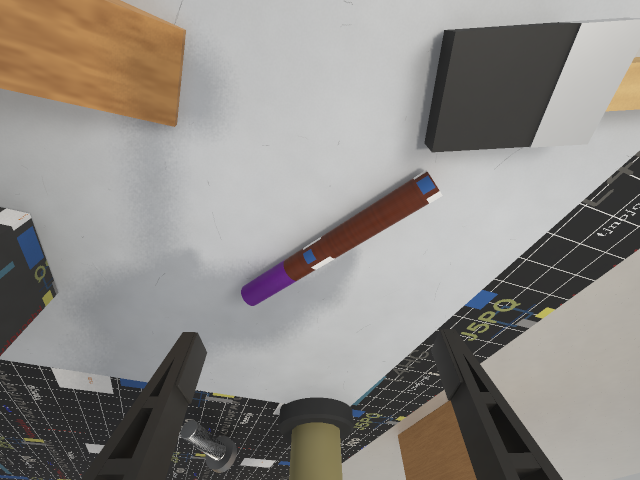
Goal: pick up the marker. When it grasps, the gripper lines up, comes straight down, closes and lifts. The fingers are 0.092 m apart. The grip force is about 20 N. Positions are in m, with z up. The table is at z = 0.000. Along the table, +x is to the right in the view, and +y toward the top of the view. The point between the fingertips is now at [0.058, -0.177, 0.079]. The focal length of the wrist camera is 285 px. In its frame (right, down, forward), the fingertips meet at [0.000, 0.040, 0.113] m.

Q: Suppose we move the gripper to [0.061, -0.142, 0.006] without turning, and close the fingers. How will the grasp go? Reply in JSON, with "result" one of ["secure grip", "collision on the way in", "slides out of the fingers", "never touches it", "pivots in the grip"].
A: {"result": "collision on the way in"}

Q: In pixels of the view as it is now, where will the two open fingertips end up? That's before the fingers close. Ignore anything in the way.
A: [233, 176] and [410, 174]

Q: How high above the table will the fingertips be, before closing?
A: 0.006 m

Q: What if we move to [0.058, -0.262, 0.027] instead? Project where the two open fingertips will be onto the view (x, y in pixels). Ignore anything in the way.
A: [255, 341] and [382, 340]

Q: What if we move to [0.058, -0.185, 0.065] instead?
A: [217, 324] and [420, 322]
